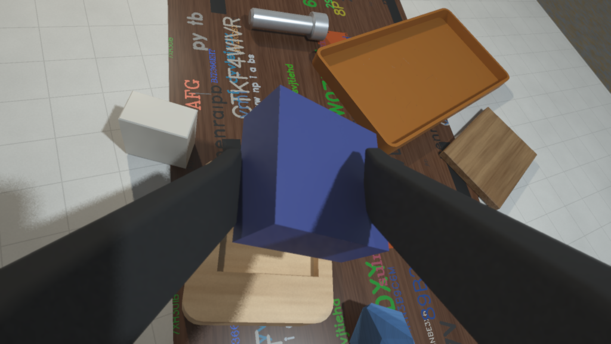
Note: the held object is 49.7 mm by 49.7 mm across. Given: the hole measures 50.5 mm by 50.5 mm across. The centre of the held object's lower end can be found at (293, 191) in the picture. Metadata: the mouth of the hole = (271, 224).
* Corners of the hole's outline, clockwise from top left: (227, 174), (316, 186), (318, 277), (216, 271)
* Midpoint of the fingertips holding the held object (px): (303, 177)
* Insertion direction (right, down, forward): [-0.31, 0.44, 0.84]
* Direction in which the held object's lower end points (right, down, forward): [-0.63, 0.35, 0.69]
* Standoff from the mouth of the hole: 47.9 mm
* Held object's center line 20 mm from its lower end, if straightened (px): (309, 169)

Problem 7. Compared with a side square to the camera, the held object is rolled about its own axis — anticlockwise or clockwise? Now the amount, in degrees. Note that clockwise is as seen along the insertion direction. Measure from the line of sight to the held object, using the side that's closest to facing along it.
Clockwise, 36 deg

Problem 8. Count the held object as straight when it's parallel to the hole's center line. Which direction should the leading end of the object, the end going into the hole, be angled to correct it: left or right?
right

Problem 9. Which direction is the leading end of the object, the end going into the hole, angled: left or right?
left

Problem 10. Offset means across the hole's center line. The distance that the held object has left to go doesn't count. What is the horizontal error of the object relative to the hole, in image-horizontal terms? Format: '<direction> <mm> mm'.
left 2.5 mm

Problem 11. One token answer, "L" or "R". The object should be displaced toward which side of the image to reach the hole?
R

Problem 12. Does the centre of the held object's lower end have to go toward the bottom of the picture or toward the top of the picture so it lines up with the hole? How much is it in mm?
Up, 1.8 mm

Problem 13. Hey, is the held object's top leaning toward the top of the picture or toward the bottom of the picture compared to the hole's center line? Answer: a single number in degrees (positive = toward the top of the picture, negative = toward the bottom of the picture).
0
